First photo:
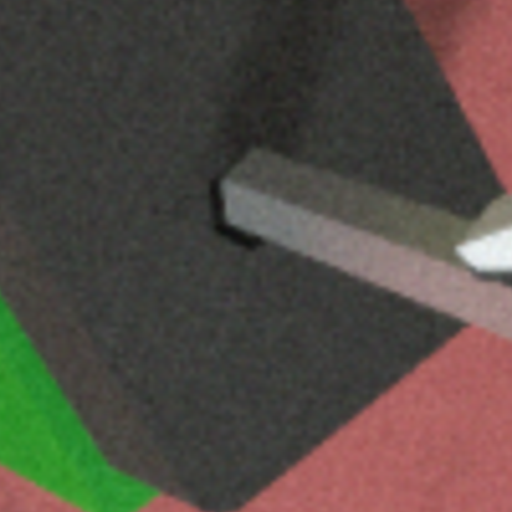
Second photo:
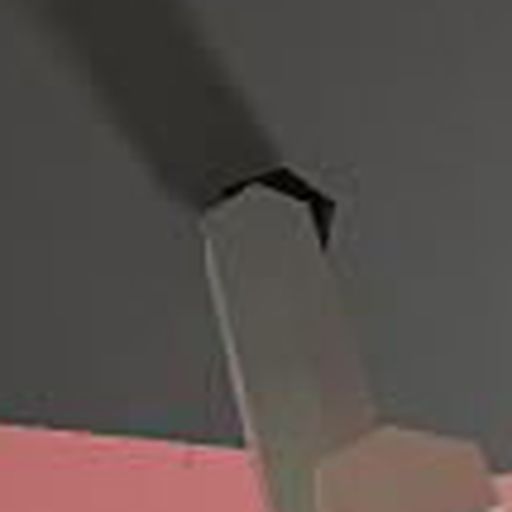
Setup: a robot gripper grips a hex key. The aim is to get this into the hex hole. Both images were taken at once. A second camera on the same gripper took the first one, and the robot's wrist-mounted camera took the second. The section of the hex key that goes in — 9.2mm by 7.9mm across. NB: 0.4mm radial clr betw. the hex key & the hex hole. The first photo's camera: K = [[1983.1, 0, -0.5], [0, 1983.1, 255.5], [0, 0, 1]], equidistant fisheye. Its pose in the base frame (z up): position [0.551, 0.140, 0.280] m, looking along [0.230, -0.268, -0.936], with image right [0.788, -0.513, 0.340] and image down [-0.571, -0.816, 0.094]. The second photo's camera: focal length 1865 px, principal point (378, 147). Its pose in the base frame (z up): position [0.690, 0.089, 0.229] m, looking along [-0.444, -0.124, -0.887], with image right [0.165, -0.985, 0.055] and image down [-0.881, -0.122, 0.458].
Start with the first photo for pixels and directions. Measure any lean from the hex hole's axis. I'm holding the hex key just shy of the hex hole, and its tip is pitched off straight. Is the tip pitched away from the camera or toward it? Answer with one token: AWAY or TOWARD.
TOWARD
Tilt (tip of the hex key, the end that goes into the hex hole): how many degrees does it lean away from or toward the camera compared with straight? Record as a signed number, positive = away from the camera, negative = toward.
-5°
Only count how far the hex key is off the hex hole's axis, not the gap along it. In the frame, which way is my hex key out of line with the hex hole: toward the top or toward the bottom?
top
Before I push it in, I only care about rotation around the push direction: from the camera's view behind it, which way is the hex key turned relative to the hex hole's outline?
Counterclockwise
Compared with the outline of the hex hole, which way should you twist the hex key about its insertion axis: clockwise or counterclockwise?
Twist it clockwise.
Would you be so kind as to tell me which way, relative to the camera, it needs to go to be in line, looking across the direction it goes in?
Away from the camera
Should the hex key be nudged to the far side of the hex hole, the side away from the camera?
Yes
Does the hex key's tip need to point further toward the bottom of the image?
Yes
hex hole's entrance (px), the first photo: (249, 203)
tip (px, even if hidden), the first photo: (255, 189)
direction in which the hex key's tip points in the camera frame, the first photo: [-0.41, -0.22, 0.89]
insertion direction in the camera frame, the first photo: [-0.34, -0.09, 0.94]
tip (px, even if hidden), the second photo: (255, 231)
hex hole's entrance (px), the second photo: (275, 223)
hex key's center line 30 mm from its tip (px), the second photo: (324, 478)
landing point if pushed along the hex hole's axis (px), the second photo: (255, 217)
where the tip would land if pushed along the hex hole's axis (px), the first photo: (245, 188)
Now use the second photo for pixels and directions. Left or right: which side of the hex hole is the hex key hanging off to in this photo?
left
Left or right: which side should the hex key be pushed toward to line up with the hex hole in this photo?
right
